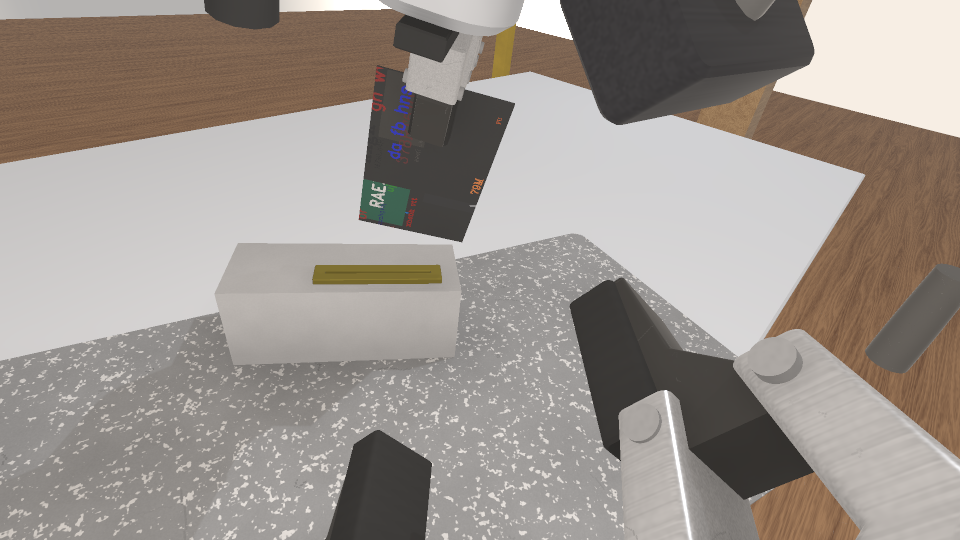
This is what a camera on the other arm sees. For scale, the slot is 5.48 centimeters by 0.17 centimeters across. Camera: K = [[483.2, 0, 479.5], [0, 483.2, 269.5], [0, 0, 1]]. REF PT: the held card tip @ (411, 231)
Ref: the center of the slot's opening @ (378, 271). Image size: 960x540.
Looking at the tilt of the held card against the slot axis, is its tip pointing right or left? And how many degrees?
Left, 7.5°
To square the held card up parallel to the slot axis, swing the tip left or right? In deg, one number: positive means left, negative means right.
-7.5
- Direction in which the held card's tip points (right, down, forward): [-0.27, 0.58, 0.76]
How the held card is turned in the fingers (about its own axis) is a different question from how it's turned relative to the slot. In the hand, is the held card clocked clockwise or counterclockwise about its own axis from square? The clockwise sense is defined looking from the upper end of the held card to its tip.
Counterclockwise
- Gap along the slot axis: 23.9 mm
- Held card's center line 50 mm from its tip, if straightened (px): (413, 137)
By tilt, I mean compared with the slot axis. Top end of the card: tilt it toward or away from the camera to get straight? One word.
away
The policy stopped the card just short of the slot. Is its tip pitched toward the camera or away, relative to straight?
Its tip is pitched away from the camera.
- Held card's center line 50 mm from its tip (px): (429, 157)
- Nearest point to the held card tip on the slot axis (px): (378, 233)
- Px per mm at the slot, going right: 1.9
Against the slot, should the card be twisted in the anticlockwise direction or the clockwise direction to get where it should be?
anticlockwise
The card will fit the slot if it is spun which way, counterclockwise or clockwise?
counterclockwise
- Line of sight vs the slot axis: 54.2°
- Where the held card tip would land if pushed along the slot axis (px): (410, 268)
